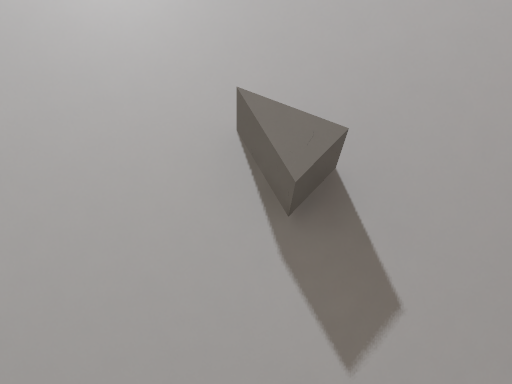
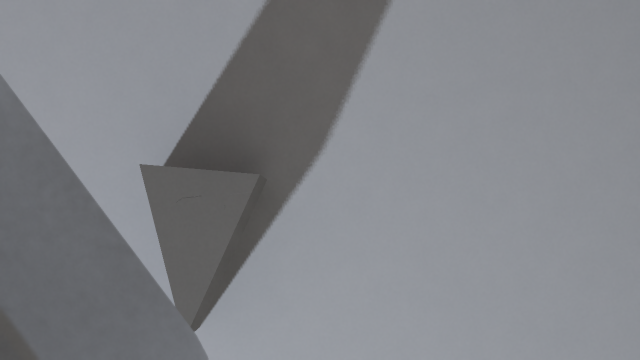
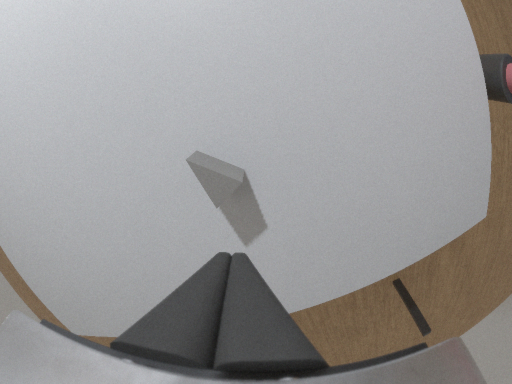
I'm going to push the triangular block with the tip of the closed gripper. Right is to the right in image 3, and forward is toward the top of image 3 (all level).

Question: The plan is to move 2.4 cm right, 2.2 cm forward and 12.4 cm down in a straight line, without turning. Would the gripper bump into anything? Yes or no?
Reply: No
